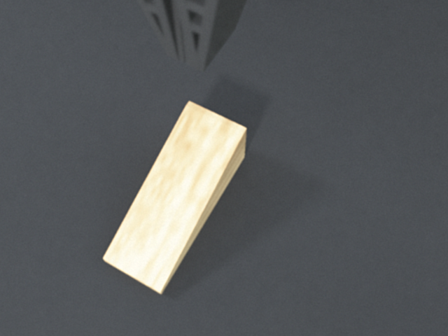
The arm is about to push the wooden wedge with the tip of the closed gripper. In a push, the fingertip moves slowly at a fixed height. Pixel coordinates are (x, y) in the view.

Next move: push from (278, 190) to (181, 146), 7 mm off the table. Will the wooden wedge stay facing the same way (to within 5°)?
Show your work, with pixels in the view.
In the view, it goes mostly left.
The center of mass is at (187, 181).
The push's line passes above the center of mass.
Pushing left, above the center of mass, turns it counterclockwise.
Answer: No.
